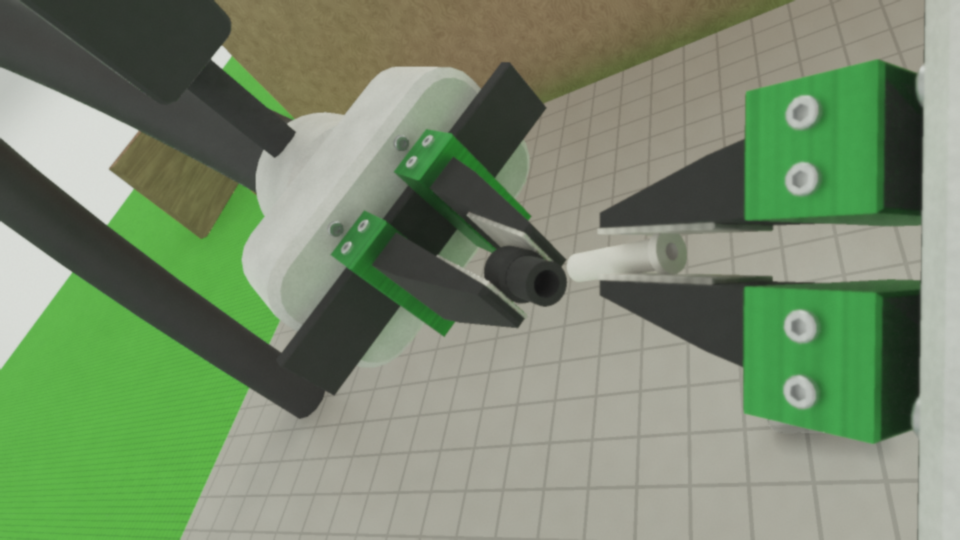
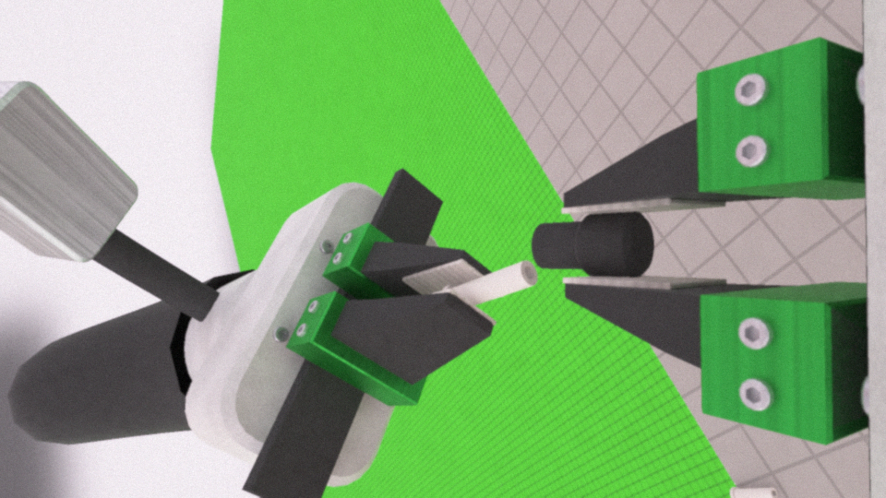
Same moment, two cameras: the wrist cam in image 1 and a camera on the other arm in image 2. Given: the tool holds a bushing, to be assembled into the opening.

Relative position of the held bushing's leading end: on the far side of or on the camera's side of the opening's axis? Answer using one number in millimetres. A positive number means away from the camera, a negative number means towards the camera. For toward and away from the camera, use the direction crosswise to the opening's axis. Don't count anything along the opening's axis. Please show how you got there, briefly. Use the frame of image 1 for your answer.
Image 1: tip at [578, 267], opening at [546, 284]
Image 2: tip at [529, 272], opening at [544, 245]
Let g be the gap along the axis, d the offset away from image 1's camera, and s the offset downward in image 1
s ≈ -5.6 mm
In image 1 it looks 5.6 mm out along the axis: 0.48 g + 0.88 d + 0.03 s = 5.6
In image 2 it looks 3.7 mm out along the axis: 0.84 g - 0.51 d - 0.2 s = 3.7
Solving: g = 5.3 mm, d = 3.7 mm
Answer: 3.7
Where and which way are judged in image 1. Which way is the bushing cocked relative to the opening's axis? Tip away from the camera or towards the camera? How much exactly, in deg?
7 degrees towards
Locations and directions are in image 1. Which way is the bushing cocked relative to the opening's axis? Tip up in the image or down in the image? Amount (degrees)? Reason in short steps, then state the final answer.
Tip at [578, 267]
20 mm back along its center line: [643, 256]
If it were straight, that would be at [629, 280]
The difference has a component of 27.5 px up in the image
At about 5.02 px/mm, that's 27.5 / 5.02 = 5.5 mm
Its back end leans asin(5.5 / 20) = 16° that way, so its tip points down in the image
Answer: 16 degrees down
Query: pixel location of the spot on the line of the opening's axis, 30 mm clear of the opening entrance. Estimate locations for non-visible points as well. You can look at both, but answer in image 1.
[619, 307]
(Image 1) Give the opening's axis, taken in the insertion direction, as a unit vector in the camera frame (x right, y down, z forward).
[-0.36, -0.13, 0.92]
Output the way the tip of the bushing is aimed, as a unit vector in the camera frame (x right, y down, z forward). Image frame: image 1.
[-0.53, 0.11, 0.84]
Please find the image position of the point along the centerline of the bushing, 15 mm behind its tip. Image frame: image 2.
[484, 289]
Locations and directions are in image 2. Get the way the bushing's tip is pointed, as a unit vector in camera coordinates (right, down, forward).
[0.68, -0.31, -0.66]
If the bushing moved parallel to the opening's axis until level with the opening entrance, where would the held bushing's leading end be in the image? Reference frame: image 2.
[548, 273]
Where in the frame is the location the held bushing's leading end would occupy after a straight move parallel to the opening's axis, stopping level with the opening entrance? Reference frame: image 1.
[566, 265]
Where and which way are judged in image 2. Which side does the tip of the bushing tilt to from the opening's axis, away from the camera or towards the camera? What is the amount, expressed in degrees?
1 degree towards
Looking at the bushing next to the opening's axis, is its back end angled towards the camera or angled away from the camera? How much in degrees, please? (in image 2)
1 degree away
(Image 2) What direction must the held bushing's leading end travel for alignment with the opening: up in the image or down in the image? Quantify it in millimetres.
6.5 mm up
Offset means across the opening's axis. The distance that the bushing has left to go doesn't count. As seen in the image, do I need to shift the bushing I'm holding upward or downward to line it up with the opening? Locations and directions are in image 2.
upward
